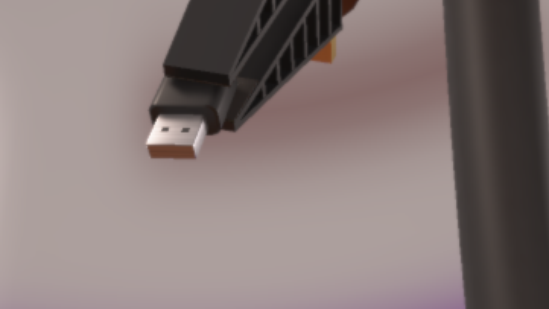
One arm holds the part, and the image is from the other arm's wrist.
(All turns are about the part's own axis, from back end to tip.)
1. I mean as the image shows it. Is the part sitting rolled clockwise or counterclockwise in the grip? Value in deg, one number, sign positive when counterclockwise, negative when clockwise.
4
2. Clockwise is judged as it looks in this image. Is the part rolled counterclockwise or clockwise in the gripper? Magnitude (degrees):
4° counterclockwise
